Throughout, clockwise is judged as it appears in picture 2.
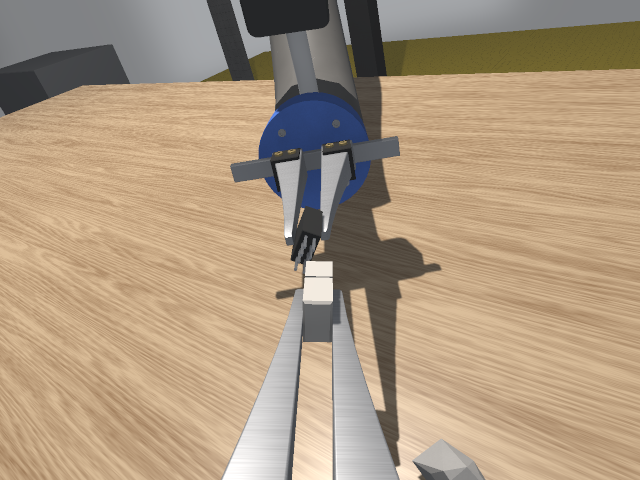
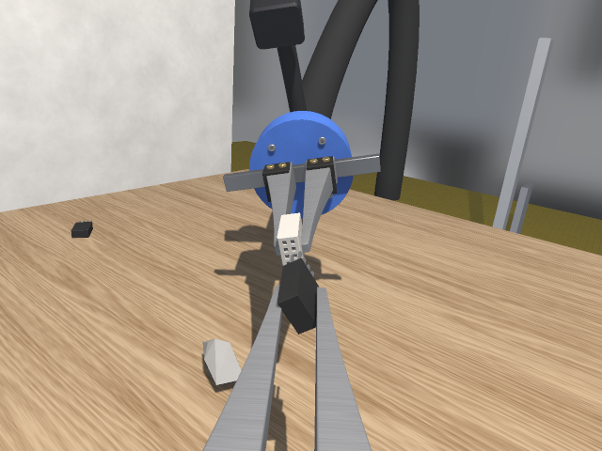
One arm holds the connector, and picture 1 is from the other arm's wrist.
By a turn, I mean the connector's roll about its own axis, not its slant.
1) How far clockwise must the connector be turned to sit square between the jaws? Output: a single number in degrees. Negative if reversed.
30
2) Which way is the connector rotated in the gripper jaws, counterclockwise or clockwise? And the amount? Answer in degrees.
counterclockwise, 30°
